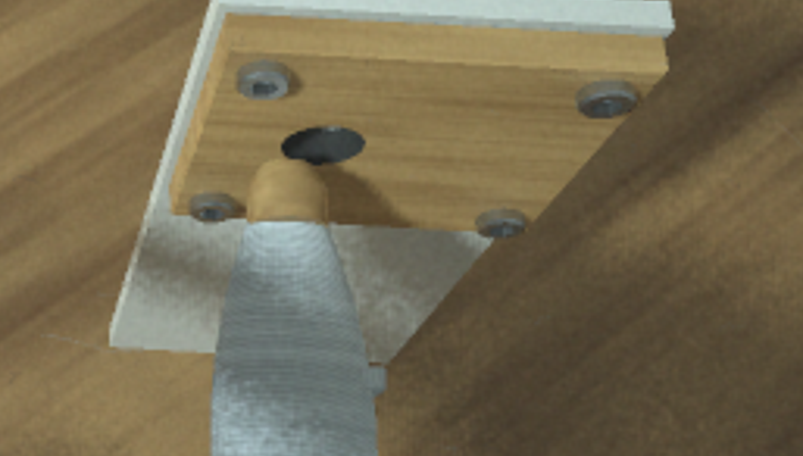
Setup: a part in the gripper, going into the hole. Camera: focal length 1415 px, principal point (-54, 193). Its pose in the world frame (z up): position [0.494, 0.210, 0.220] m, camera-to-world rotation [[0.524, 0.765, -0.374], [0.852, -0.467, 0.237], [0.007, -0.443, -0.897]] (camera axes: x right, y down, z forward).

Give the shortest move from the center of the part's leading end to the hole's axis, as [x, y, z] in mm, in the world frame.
[2.7, 3.9, 1.9]
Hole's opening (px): (322, 145)
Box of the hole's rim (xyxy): [281, 126, 364, 164]
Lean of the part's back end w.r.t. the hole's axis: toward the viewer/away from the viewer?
Away
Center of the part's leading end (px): (285, 168)
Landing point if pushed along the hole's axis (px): (285, 150)
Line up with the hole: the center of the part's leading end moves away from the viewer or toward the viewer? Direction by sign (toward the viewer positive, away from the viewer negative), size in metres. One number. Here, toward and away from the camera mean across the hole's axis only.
+0.0007
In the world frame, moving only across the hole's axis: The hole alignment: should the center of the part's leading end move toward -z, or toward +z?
+z
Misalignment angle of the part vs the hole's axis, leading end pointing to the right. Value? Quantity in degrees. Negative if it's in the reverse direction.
+1
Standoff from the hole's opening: 0.0028 m
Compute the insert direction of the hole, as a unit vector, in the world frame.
[-0.82, 0.57, 0.00]
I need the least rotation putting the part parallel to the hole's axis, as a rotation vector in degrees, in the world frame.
[-4, -6, 0]
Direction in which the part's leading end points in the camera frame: [0.05, -0.94, 0.33]
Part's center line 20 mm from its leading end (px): (289, 309)
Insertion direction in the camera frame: [0.06, -0.89, 0.44]
